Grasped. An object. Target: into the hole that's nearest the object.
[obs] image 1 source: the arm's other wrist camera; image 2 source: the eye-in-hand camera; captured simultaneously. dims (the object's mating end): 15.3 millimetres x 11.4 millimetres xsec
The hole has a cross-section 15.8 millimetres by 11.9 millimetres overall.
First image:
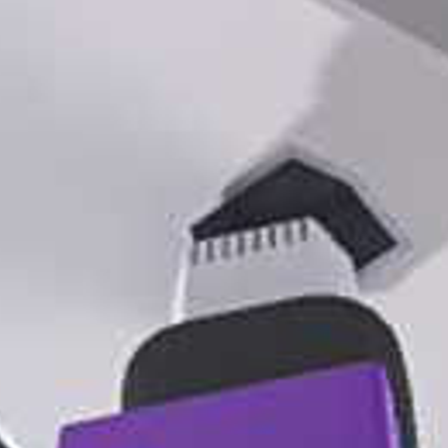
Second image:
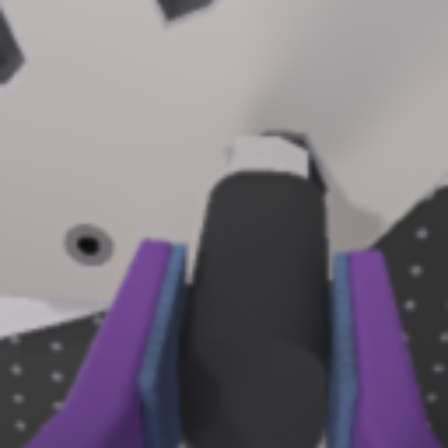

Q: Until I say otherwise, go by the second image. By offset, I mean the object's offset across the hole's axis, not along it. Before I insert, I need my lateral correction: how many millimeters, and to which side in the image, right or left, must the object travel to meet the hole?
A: 2 mm, right
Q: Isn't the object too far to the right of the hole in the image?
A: No
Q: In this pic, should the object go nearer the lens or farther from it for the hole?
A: Farther
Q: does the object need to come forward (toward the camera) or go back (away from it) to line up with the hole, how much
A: back, 2 mm
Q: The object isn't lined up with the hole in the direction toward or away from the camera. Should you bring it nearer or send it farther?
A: Farther
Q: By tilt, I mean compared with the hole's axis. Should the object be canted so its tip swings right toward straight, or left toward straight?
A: Left
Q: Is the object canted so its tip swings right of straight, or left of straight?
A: Right
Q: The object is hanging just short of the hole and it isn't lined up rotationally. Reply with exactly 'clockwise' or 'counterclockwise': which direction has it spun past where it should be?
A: clockwise
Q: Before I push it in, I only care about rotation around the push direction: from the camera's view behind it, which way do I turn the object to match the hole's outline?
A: Counterclockwise
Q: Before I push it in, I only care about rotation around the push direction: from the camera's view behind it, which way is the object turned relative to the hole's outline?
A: Clockwise
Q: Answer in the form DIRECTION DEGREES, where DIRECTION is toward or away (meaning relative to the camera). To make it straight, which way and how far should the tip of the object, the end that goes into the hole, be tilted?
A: away 3.6
